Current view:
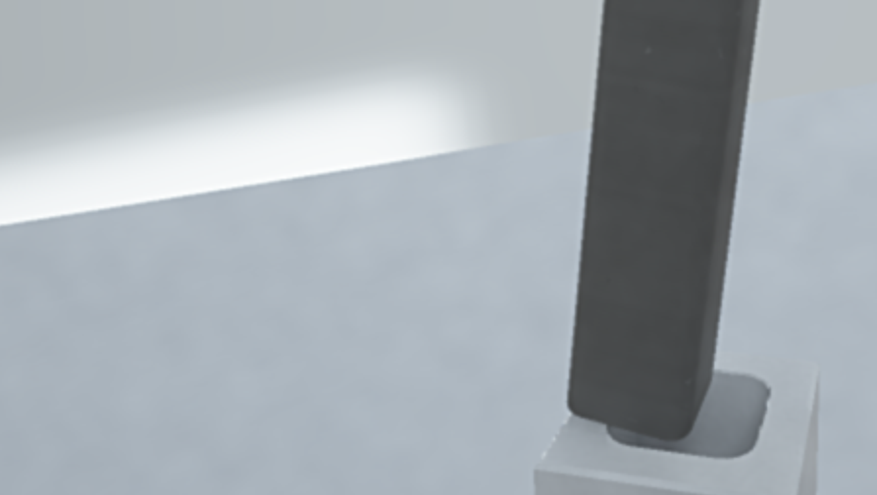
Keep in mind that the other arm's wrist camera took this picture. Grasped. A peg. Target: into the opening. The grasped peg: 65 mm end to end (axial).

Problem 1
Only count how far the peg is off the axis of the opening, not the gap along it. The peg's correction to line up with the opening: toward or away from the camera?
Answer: Toward
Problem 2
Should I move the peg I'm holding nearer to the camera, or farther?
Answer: I should move it nearer.
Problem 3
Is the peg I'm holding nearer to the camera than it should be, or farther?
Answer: It's farther than it should be.
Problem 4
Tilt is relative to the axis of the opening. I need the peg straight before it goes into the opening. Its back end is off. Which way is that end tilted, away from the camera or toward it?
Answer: Toward the camera.
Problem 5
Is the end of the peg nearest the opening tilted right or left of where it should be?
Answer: left
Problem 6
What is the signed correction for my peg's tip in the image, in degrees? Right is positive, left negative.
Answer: 5.6°
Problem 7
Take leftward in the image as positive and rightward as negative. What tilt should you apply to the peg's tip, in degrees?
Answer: -5.6°
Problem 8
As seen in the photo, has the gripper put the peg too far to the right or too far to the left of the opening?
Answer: It has put it too far to the left.
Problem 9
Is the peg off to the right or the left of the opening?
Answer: It's off to the left.
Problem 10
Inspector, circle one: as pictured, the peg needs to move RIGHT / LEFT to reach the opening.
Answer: Right
